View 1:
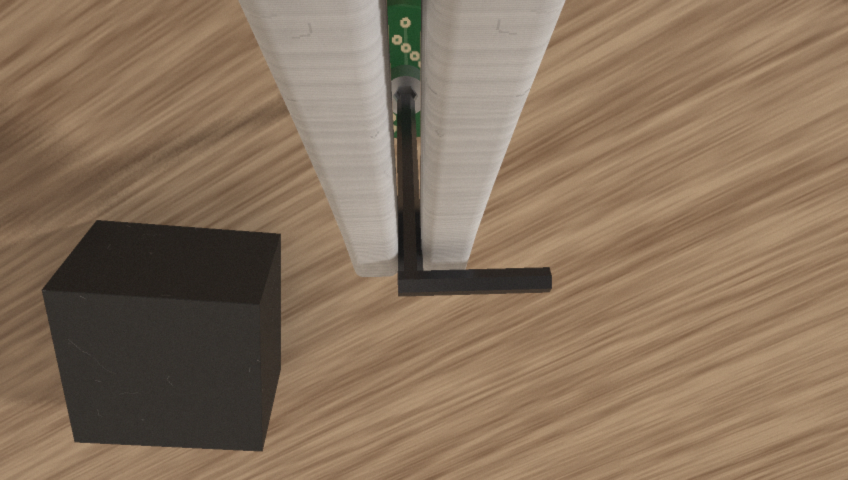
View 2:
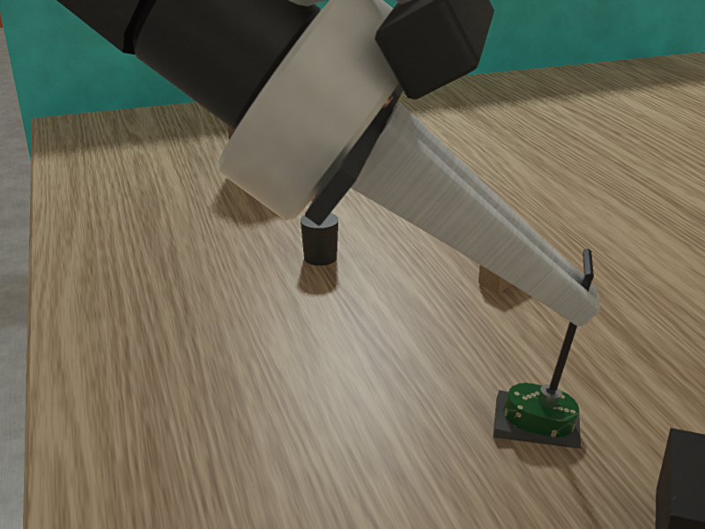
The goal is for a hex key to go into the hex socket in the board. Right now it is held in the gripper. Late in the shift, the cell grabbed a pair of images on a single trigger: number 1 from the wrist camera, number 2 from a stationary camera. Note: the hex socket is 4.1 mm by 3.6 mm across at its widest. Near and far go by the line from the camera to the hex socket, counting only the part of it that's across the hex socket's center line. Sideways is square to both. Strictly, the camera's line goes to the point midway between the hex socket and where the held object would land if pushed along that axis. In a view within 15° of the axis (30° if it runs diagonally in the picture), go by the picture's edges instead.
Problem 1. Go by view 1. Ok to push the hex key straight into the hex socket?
Yes. It's lined up and straight, so slide it straight in.

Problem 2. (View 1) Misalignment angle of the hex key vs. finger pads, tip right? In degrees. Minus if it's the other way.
-0.1
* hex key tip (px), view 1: [405, 100]
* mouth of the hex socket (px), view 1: [405, 96]
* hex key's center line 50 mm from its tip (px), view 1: [410, 271]
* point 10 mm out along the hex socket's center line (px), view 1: [406, 121]
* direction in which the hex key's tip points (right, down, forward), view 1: [-0.03, -0.62, 0.78]
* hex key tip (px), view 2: [552, 388]
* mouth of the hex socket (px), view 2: [551, 391]
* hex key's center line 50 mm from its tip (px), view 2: [587, 280]
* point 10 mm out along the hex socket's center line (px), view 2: [557, 370]
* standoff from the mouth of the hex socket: 0.12 cm
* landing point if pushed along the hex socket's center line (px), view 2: [552, 391]
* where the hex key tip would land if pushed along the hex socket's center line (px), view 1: [405, 97]
